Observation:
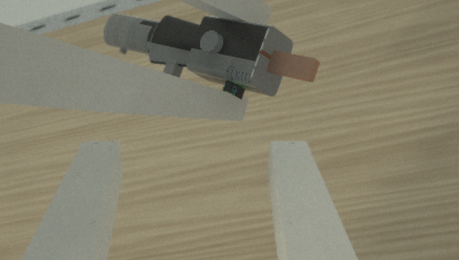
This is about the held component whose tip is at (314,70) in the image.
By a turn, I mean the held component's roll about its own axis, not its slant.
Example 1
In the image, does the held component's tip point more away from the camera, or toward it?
toward
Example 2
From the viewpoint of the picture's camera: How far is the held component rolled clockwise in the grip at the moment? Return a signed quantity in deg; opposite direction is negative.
7
